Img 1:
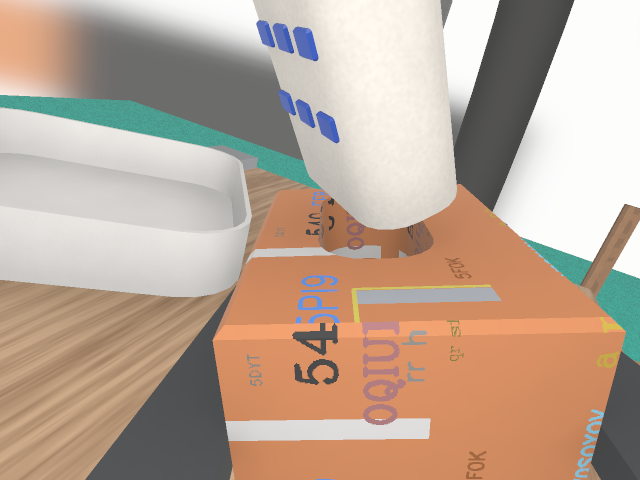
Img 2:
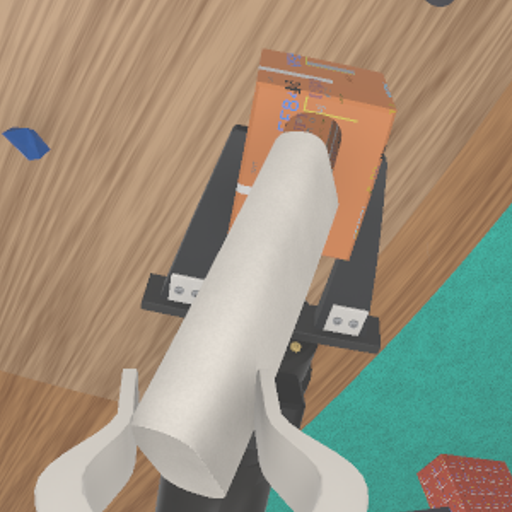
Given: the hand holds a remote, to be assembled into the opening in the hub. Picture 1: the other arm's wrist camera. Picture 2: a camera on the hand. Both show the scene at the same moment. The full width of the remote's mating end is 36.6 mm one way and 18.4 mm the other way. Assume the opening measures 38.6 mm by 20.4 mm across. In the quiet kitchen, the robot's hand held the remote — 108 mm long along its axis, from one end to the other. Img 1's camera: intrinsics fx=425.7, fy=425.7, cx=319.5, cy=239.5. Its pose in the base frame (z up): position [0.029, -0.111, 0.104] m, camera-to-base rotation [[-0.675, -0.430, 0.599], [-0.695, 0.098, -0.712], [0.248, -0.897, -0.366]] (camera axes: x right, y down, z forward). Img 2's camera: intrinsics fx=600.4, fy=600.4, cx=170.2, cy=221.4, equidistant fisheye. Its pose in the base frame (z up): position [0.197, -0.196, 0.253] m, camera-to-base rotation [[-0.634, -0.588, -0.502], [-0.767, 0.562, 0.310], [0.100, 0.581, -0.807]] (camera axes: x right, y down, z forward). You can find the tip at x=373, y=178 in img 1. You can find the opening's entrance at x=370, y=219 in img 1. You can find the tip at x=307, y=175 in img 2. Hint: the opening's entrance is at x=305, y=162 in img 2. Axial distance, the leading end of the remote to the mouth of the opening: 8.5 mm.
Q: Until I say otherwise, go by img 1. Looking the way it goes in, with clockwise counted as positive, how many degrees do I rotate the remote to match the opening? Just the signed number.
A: +23
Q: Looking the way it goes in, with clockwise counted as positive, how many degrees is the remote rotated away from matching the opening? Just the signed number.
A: -23
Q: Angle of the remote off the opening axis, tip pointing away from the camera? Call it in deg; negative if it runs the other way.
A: 16
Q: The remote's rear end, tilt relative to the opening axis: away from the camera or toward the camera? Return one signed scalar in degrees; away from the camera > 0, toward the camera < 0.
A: -16
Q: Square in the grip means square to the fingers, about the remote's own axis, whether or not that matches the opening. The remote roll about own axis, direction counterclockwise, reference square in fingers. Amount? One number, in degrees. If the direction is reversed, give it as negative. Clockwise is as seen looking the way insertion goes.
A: 21
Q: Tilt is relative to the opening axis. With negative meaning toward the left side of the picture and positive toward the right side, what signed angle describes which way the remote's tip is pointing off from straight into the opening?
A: +11°
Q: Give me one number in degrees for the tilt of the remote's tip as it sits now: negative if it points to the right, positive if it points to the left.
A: -11°
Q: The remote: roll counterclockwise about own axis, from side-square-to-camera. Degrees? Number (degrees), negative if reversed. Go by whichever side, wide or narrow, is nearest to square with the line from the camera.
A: 24
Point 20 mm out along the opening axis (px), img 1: x=370, y=116
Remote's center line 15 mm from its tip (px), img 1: x=357, y=104
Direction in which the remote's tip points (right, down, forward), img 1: [0.26, 0.78, 0.57]
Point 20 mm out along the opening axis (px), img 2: x=306, y=191
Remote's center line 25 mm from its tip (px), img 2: x=286, y=226
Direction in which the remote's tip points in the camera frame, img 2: [0.41, -0.68, 0.60]
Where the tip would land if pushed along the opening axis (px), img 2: x=307, y=163
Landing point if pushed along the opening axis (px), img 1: x=372, y=219
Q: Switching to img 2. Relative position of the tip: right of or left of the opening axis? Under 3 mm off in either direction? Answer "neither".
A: neither
